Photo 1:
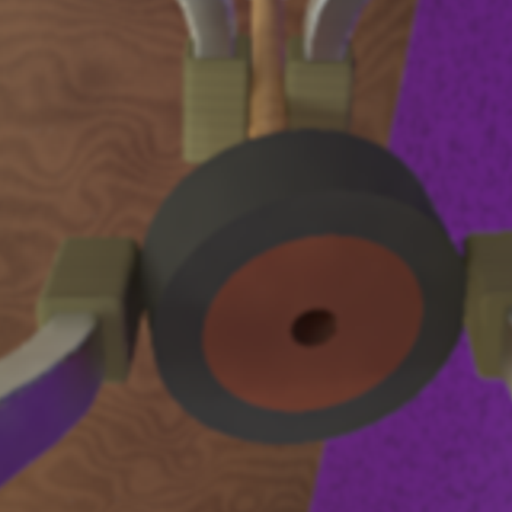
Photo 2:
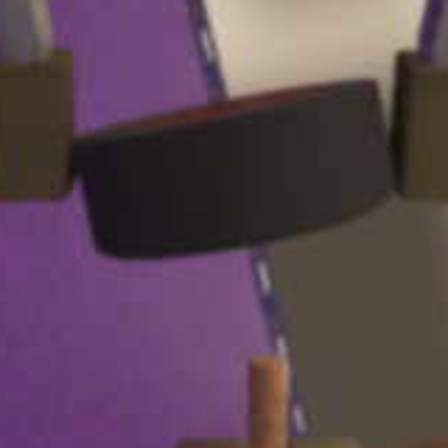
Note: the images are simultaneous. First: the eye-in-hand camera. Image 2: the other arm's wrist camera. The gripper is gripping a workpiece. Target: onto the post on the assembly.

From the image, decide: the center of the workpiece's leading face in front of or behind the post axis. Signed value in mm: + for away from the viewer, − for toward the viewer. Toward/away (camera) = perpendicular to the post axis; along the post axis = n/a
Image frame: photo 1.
2.4

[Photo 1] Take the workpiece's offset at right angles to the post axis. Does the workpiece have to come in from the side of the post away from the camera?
Yes

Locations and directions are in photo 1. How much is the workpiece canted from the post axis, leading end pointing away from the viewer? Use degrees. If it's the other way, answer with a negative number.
1

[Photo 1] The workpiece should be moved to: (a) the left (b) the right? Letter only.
a

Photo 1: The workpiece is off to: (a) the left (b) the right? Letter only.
b

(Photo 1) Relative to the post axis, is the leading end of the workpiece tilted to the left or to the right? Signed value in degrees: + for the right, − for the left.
-11
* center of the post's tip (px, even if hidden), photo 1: x=268, y=164
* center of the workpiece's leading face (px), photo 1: x=289, y=256
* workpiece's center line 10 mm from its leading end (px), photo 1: x=307, y=308
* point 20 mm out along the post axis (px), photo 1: x=268, y=259
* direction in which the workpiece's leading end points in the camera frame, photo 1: [-0.21, -0.56, 0.80]
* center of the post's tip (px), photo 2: x=267, y=358
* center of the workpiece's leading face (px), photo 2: x=245, y=219
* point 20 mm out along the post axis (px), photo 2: x=267, y=192
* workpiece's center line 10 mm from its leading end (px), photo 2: x=229, y=137
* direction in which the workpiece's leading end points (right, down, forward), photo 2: [0.19, 0.92, 0.33]
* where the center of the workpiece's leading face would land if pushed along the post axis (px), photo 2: x=246, y=354
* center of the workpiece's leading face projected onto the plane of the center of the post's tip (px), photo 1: x=287, y=179
